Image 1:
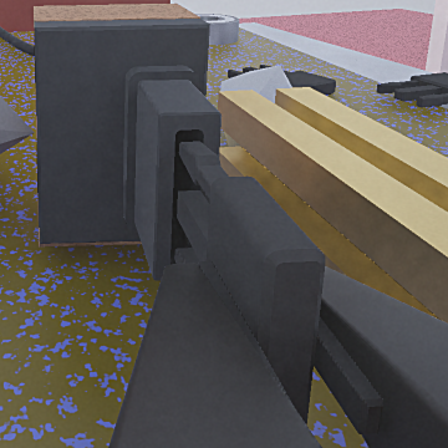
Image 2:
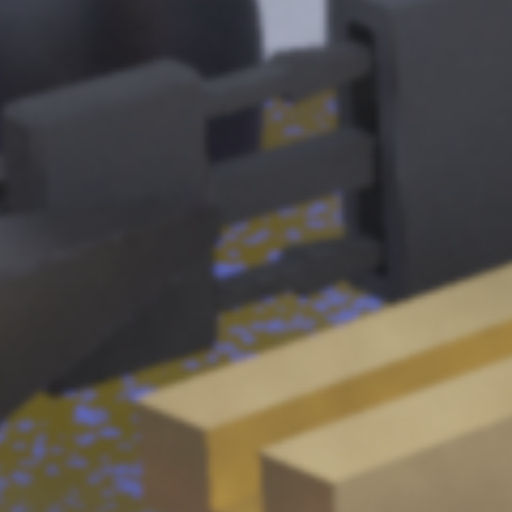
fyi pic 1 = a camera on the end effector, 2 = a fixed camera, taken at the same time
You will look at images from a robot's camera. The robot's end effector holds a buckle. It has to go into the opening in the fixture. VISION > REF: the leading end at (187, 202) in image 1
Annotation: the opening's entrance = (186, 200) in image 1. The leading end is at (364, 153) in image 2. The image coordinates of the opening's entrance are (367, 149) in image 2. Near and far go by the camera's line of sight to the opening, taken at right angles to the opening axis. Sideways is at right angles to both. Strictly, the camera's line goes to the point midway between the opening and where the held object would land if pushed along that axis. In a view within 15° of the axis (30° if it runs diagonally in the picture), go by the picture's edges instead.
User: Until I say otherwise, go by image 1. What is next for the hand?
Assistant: It's lined up and straight, so push it straight in.
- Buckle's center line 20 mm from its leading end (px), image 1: (222, 261)
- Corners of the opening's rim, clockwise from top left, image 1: (175, 130), (204, 129), (196, 266), (170, 267)
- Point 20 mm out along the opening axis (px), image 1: (217, 258)
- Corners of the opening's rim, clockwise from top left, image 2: (346, 17), (374, 29), (387, 280), (359, 267)
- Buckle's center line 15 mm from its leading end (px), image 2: (251, 187)
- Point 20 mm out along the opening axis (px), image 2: (212, 193)
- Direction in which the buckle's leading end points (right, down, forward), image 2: [0.79, -0.24, 0.56]
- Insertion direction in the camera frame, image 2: [0.81, -0.24, 0.54]
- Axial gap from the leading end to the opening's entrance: 0.04 cm
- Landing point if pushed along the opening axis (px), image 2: (367, 152)
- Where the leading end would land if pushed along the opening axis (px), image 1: (187, 201)
